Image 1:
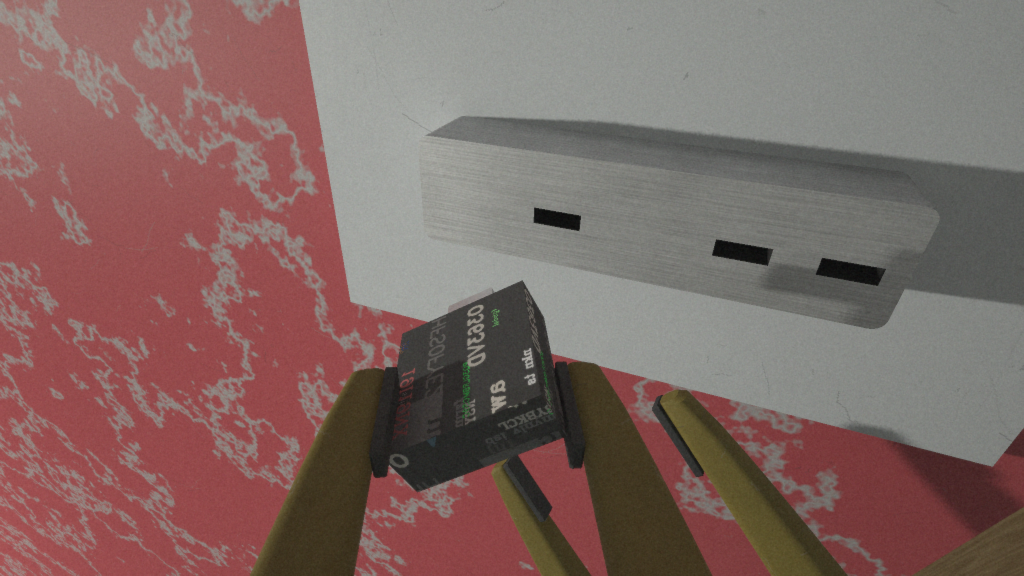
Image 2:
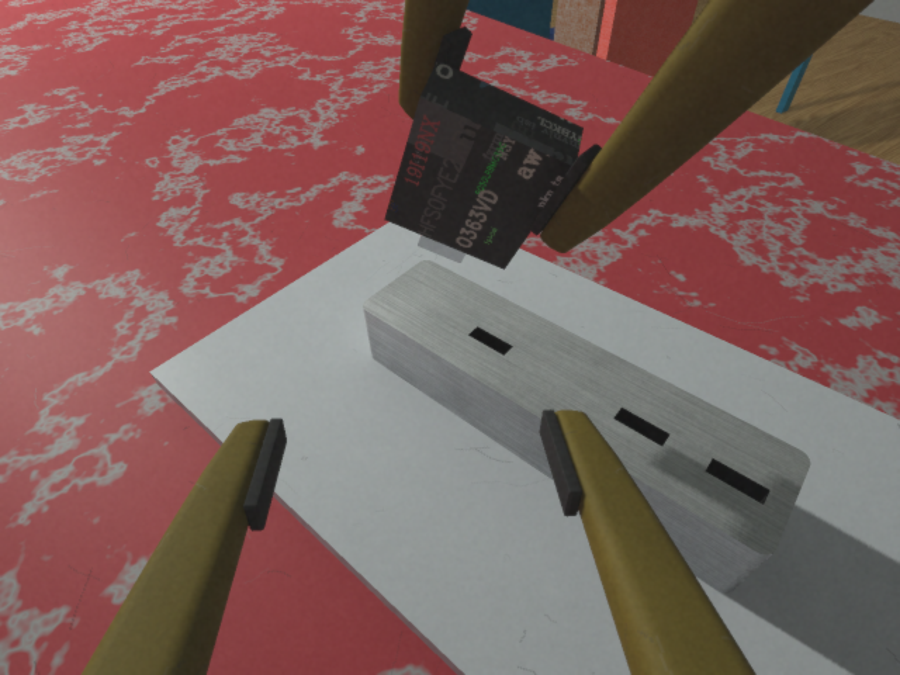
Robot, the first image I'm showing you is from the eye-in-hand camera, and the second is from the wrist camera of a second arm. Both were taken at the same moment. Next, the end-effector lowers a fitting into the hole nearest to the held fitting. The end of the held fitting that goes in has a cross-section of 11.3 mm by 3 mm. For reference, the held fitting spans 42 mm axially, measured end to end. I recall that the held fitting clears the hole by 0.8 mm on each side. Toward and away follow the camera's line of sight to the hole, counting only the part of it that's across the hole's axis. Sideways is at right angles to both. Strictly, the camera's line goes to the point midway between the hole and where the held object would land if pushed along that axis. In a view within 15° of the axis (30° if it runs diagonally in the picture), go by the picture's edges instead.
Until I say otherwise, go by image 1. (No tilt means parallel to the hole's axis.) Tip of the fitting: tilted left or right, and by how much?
Left by 22°

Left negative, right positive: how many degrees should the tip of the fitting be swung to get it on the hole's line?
22°

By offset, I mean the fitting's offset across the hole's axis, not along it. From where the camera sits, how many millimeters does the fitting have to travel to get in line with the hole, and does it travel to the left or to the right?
4 mm, to the right

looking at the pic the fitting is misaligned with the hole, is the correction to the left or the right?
to the right

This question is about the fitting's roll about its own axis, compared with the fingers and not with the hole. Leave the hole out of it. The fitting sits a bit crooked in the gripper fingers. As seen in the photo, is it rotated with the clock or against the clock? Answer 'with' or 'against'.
against

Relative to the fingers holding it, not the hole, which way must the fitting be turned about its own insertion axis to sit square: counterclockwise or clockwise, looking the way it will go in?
Clockwise

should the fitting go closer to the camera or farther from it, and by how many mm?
closer to the camera, 13 mm

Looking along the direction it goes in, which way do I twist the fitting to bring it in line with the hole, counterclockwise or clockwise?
Twist it 27° clockwise.

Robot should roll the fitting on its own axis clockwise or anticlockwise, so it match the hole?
clockwise
